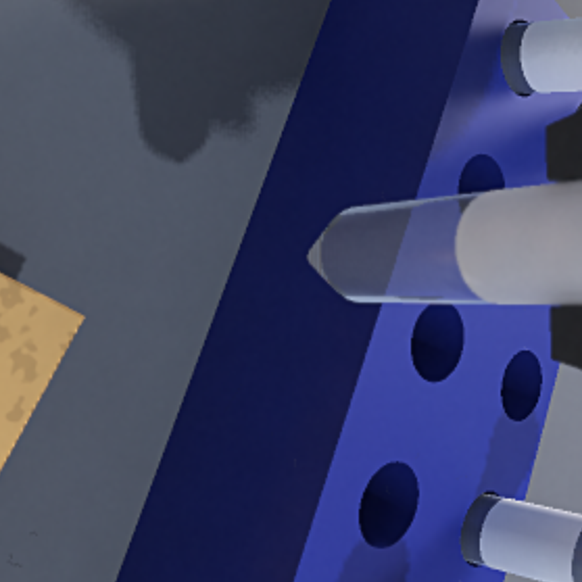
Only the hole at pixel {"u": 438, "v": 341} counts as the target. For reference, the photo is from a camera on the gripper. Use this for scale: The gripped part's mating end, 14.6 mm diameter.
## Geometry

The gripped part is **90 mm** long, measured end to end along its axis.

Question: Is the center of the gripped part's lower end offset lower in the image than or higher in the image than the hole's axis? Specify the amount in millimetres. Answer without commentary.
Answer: Higher, 12.7 mm

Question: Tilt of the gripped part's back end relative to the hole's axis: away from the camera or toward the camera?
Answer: Toward

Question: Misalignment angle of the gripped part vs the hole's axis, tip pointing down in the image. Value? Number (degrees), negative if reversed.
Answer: 3

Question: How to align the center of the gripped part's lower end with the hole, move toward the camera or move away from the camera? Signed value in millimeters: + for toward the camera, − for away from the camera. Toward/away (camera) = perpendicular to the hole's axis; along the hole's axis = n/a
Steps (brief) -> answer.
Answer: Tip at [318, 257], hole at [438, 341]
Gap along the axis ≈ 2.8 mm
Pushed straight in, it lands at [306, 256]
Its miss has a component of 139.9 px toward the camera
Scale that way ≈ 3.9 px/mm
Offset = 139.9 / 3.9 = 35.9 mm
Answer: -35.9

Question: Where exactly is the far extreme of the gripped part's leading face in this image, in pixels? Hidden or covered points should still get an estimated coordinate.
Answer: [328, 258]

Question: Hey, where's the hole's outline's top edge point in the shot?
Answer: [443, 300]

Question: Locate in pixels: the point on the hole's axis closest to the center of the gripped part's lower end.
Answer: [449, 342]

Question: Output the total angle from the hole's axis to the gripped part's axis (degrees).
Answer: 14°
